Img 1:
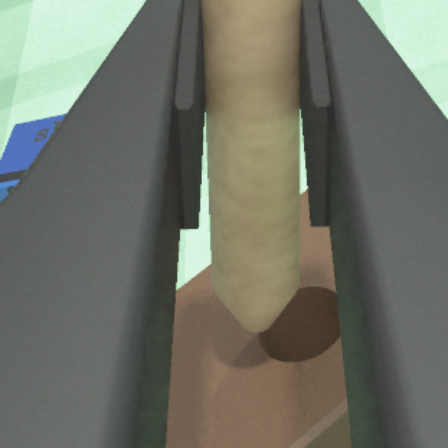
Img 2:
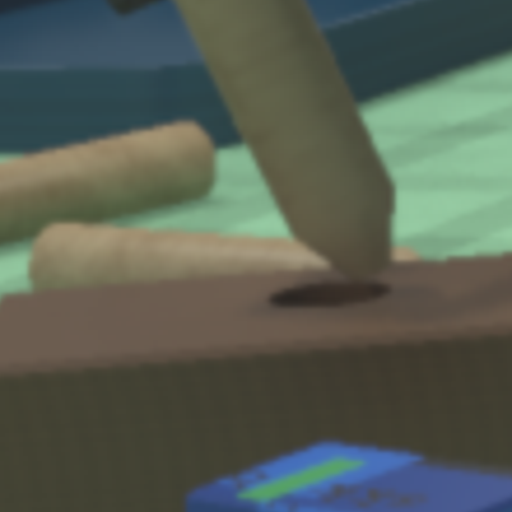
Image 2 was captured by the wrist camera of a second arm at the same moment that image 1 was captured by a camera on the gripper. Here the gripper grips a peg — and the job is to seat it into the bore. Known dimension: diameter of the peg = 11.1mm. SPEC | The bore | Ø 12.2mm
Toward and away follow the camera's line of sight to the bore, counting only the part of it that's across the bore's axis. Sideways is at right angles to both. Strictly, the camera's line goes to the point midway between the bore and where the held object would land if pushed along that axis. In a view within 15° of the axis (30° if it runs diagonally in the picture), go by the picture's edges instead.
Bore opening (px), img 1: (302, 323)
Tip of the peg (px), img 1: (256, 321)
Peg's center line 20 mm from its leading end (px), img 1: (254, 193)
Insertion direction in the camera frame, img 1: [0.35, 0.74, 0.57]
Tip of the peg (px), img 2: (373, 273)
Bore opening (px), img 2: (329, 294)
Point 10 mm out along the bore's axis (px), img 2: (320, 192)
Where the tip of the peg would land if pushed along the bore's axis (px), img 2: (375, 297)
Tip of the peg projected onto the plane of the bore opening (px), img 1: (262, 333)

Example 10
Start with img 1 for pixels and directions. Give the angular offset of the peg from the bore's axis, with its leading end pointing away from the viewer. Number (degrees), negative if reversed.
-1

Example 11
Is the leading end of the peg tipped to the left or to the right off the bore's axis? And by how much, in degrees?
Left, 21 degrees
